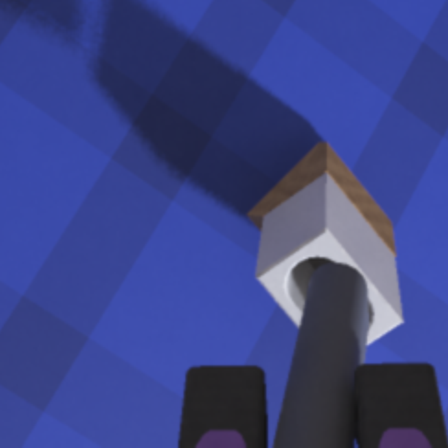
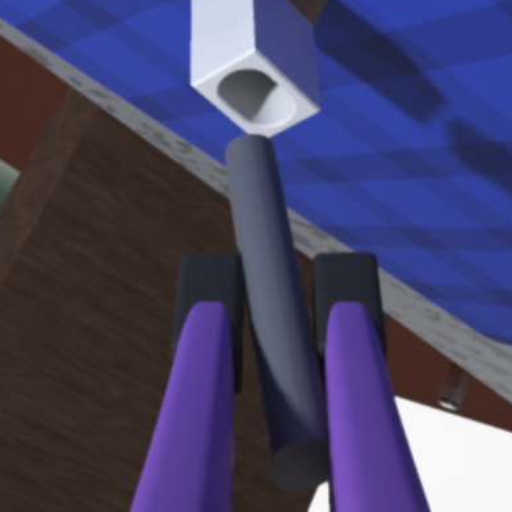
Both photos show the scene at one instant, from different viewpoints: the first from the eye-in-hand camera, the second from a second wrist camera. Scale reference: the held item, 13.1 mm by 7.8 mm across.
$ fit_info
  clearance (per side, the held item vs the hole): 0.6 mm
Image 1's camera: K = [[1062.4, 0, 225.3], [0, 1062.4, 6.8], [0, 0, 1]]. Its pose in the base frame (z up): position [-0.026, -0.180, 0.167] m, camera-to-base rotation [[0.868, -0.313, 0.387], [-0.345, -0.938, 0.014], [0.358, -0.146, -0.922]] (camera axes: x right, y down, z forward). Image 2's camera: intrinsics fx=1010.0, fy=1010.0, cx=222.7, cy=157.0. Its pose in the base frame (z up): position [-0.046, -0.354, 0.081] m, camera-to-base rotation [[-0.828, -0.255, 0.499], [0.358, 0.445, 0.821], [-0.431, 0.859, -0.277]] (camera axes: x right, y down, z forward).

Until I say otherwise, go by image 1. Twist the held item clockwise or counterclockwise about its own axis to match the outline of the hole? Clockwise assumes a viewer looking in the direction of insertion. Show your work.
Across its leading end, its midline runs from x=309, y=304 to x=368, y=307
Matched to the hole, that would run from x=315, y=319 to x=362, y=292
So it's rolled about 36° clockwise
Final answer: Counterclockwise

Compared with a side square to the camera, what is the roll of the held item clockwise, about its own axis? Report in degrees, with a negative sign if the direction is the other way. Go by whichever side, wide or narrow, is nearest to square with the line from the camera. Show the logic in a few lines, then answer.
Across its leading end, its midline runs from x=309, y=304 to x=368, y=307
Square to the camera, that would run from x=310, y=300 to x=368, y=312
So it's rolled about 10° counterclockwise
Final answer: -10

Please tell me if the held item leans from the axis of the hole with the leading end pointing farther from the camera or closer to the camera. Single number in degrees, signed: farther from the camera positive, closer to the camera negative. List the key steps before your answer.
Leading end at x=338, y=306
20 mm back along its center line: x=323, y=399
If it were straight, that would be at x=340, y=392
The difference has a component of 7.9 px farther from the camera
At about 7.7 px/mm, that's 7.9 / 7.7 = 1.0 mm
Its rear end leans asin(1.0 / 20) = 3° that way, so its leading end points closer to the camera
Final answer: -3

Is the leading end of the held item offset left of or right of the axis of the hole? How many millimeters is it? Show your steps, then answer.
Leading end at x=338, y=306, hole at x=329, y=300
Gap along the axis ≈ 9.7 mm
Pushed straight in, it lands at x=338, y=272
Its miss has a component of 9.6 px right
Scale that way ≈ 7.02 px/mm
Offset = 9.6 / 7.02 = 1.4 mm
Final answer: Right, 1.4 mm

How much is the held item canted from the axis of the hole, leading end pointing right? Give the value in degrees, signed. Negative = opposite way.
6

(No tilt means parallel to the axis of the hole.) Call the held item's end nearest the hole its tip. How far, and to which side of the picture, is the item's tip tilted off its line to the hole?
6° to the right

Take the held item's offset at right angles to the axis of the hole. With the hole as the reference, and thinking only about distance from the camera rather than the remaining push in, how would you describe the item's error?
Closer to the camera than the target

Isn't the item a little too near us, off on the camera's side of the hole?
Yes
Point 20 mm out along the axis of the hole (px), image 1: x=328, y=378
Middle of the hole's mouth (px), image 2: x=257, y=99
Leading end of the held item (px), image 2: x=250, y=162
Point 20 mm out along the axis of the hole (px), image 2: x=261, y=196
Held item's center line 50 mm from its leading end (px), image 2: x=301, y=451
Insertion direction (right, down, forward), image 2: [-0.01, -0.76, 0.65]
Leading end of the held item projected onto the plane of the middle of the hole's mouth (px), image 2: x=248, y=118

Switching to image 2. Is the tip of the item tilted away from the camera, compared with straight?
Yes

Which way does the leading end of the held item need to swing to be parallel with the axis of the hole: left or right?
Right
